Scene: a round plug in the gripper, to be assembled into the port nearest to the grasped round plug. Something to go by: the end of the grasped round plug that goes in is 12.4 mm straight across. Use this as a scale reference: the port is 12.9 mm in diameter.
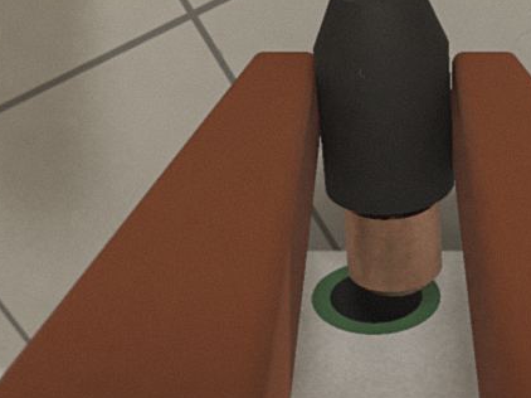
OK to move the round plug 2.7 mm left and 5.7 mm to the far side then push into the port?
No. Tilt the round plug's tail end 2.2 degrees right, pivoting on its tip. Then make that move, and guide it straight in.
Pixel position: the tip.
(395, 278)
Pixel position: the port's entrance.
(376, 296)
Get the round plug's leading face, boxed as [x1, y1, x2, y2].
[363, 261, 428, 296]
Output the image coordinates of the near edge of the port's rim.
(376, 323)
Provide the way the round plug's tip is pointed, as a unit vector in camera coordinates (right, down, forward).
[0.06, 0.91, 0.40]
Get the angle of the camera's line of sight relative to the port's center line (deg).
55.7 degrees
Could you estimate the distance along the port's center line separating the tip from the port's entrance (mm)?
6.6 mm
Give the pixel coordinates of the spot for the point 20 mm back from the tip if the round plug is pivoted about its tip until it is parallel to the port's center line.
(393, 142)
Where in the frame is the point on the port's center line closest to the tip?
(375, 255)
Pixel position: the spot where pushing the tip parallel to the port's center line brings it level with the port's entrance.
(396, 319)
